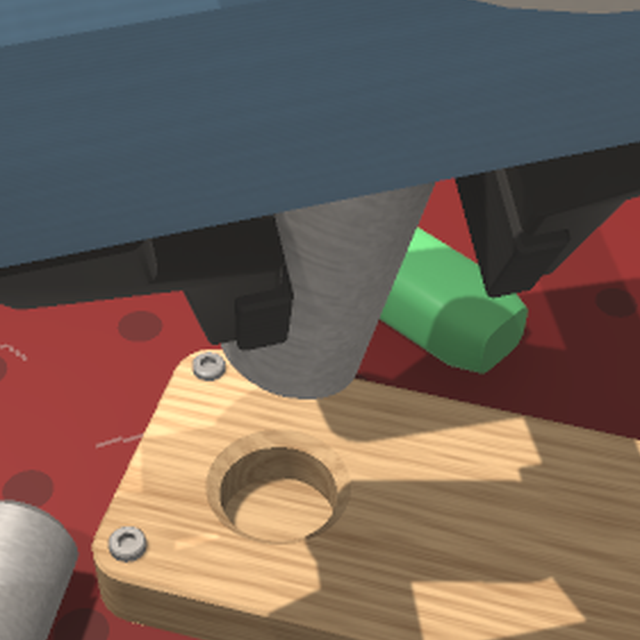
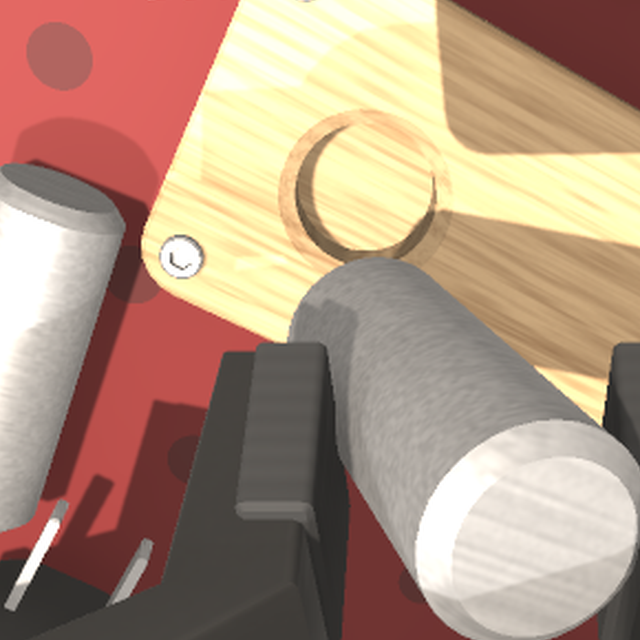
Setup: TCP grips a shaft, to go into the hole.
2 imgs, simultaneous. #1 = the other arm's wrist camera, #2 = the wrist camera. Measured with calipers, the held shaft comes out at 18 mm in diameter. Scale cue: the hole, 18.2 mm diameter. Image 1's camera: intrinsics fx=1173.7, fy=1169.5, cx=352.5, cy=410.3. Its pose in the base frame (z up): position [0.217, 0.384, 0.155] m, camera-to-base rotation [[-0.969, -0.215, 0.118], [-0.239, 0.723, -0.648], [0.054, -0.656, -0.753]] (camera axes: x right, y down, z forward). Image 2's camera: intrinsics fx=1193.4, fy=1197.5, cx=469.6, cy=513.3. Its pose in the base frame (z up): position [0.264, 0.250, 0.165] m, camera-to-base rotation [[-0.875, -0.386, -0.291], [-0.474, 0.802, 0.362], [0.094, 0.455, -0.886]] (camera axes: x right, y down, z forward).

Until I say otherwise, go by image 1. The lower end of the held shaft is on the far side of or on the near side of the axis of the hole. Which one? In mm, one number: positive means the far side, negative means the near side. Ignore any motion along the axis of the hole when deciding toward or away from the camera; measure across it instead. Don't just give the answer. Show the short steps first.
Image 1: tip at (286, 358), hole at (278, 484)
Image 2: tip at (368, 338), hole at (366, 200)
Let g be the gap along the axis, d the offset away from image 1's camera, and s the offset to the right in image 1
s ≈ 0.8 mm
In image 1 it looks 16.1 mm out along the axis: 0.61 g + 0.79 d = 16.1
In image 2 it looks 13.8 mm out along the axis: 0.22 g - 0.94 d + 0.25 s = 13.8
Solving: g = 34.6 mm, d = -6.4 mm
Answer: -6.4

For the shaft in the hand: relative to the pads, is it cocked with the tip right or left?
Left

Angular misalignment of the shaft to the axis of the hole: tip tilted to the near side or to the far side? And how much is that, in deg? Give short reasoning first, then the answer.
If it were straight, the shaft would be seen about 44° from end-on
It's seen about 48° from end-on
Its rear end leans 48 - 44 = 4° to the far side, so its tip points to the near side
Answer: Near side, 4°

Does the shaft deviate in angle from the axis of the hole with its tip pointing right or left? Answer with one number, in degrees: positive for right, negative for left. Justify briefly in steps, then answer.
Tip at (286, 358)
20 mm back along its center line: (329, 236)
If it were straight, that would be at (288, 237)
The difference has a component of 41.2 px right
At about 8.73 px/mm, that's 41.2 / 8.73 = 4.7 mm
Its rear end leans asin(4.7 / 20) = 14° that way, so its tip points left
Answer: -14

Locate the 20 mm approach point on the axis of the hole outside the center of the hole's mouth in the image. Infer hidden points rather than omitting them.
(279, 398)

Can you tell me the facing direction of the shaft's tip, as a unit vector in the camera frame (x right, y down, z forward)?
[-0.29, 0.67, 0.68]

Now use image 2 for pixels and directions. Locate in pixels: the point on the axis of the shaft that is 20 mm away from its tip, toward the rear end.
(426, 407)

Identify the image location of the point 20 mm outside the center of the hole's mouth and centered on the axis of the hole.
(369, 240)

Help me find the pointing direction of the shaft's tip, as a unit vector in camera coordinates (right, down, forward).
[-0.33, -0.43, 0.84]

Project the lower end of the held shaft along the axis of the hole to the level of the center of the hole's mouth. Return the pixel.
(363, 250)

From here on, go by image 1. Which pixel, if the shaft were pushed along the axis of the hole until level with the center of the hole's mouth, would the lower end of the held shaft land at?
(283, 518)

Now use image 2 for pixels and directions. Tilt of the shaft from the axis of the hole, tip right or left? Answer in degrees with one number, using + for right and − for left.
-14

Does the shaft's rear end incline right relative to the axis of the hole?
Yes

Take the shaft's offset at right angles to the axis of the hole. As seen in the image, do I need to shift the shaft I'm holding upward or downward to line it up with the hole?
upward

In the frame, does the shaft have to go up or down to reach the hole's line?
It has to go up in the frame.
